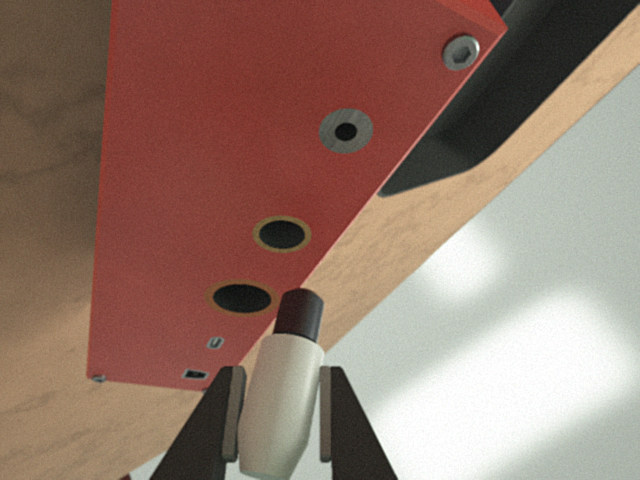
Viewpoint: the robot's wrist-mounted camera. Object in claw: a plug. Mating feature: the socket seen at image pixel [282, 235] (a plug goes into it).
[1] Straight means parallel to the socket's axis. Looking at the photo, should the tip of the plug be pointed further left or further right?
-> It should be pointed further left.
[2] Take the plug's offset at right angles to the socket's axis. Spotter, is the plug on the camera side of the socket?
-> No
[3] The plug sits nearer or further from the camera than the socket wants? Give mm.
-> Further, 10 mm.
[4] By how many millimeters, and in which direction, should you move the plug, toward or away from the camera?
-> 10 mm toward the camera
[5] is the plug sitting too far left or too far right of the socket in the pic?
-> too far right
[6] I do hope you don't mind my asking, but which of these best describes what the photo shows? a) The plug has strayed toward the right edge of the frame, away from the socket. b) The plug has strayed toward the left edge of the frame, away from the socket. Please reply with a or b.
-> a
